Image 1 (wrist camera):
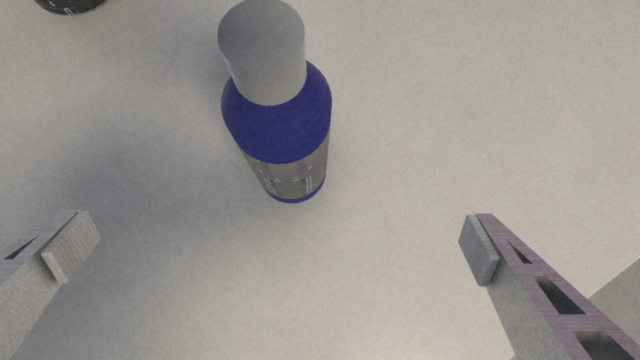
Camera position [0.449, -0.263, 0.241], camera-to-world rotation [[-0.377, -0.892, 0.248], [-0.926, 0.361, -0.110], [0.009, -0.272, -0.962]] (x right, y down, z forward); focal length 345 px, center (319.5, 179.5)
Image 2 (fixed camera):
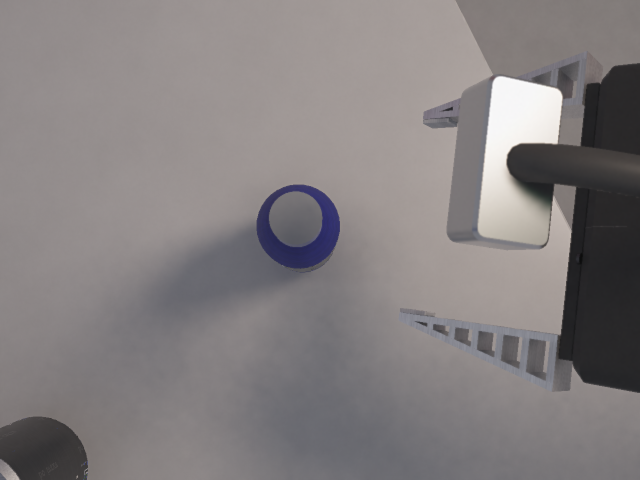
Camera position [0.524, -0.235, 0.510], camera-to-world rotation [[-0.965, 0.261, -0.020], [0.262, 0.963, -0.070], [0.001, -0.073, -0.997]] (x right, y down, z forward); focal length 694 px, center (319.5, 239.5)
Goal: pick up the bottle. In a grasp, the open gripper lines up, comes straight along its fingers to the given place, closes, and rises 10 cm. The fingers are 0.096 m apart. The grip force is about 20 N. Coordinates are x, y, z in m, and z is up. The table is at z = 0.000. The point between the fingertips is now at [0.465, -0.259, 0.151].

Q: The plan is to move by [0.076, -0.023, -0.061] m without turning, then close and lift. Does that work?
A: Yes.

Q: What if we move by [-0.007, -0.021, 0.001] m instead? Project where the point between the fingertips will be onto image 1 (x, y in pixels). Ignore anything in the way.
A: [365, 221]

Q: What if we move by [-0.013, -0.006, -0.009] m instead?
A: [317, 266]

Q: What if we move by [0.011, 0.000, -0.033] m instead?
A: [278, 211]

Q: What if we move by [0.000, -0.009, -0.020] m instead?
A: [312, 223]
